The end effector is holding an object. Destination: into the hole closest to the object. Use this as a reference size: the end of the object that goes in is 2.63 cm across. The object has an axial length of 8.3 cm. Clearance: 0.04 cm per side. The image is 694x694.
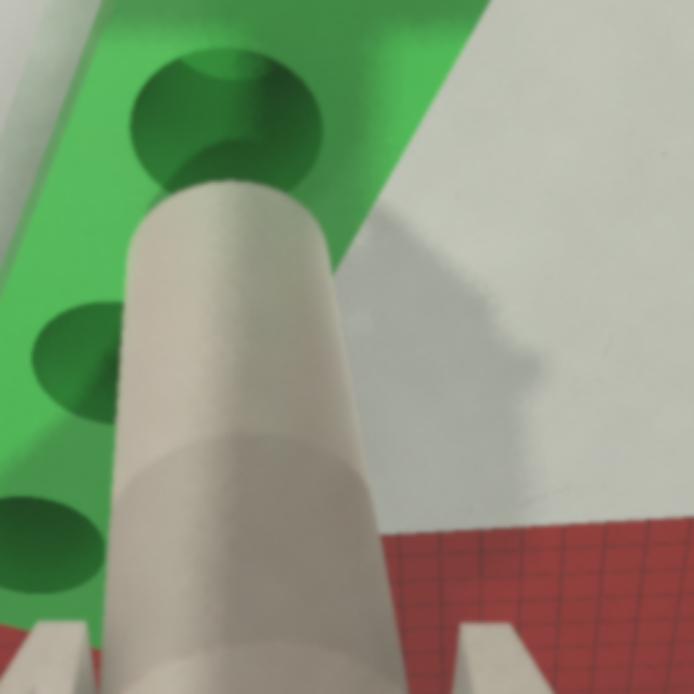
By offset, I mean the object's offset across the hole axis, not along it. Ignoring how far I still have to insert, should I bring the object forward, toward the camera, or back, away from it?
I should bring it forward.
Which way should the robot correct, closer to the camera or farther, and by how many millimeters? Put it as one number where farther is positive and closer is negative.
-10.4 mm
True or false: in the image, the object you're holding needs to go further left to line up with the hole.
True
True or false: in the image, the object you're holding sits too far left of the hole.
False
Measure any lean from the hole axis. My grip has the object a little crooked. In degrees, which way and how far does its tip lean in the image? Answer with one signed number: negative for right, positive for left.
5°
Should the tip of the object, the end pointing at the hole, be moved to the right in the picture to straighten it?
Yes
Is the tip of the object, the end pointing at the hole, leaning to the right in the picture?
No
